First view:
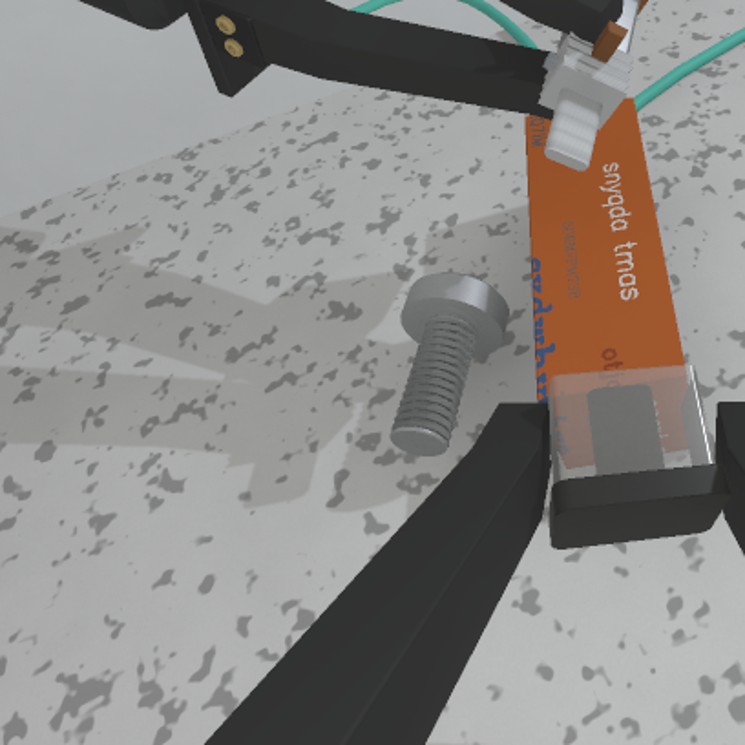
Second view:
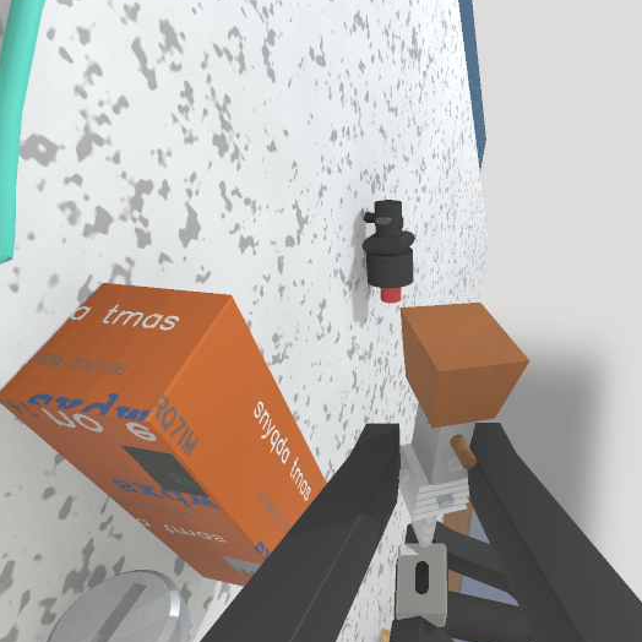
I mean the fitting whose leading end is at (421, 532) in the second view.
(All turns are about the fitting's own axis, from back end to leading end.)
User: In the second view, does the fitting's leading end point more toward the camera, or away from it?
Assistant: away
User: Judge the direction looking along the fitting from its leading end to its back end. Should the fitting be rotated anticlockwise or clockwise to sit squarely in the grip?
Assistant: anticlockwise
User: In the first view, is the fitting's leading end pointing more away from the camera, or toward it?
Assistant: toward
